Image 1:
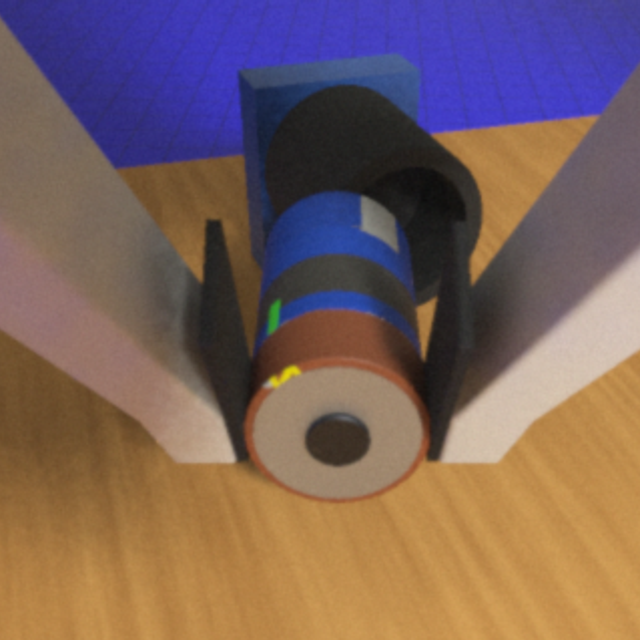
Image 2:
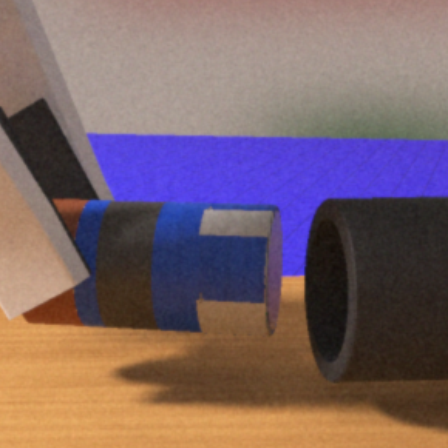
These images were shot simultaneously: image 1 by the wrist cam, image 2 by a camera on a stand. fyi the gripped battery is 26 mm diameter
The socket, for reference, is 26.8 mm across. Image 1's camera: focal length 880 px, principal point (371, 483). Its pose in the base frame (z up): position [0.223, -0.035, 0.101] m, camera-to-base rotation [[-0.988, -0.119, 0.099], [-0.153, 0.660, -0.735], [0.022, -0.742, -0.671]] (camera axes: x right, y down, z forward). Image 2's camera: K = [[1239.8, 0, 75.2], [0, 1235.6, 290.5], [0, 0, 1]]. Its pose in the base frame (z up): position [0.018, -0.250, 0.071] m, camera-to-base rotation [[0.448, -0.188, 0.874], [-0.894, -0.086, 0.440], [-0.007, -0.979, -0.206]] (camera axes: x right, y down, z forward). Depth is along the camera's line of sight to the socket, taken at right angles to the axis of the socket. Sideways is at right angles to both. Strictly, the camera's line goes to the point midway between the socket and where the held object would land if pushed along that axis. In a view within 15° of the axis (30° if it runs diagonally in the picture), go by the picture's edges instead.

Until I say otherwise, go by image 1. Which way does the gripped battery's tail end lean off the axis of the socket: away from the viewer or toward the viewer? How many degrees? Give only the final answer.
12 degrees toward

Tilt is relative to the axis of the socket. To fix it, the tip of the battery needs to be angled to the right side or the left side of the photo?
It needs to be angled to the left side.

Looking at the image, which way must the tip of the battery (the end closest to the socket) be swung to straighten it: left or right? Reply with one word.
left

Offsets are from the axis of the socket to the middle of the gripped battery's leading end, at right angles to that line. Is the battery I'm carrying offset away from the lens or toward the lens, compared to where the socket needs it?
It's offset toward the lens.

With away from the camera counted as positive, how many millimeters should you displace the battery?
10 mm

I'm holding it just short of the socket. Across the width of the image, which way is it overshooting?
To the left.

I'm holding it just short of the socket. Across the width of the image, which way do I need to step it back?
To the right.
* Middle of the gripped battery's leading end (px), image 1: (337, 259)
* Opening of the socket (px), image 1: (403, 236)
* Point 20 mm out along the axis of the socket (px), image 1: (449, 286)
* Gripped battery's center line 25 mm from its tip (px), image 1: (337, 336)
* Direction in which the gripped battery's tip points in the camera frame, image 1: [-0.03, -0.68, 0.74]
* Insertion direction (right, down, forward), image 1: [-0.38, -0.63, 0.68]
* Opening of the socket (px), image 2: (327, 290)
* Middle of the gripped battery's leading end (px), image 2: (275, 270)
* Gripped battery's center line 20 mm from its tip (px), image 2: (175, 266)
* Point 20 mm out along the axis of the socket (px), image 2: (220, 293)
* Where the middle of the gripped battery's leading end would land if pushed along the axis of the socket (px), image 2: (305, 270)
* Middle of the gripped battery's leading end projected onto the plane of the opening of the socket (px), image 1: (326, 245)
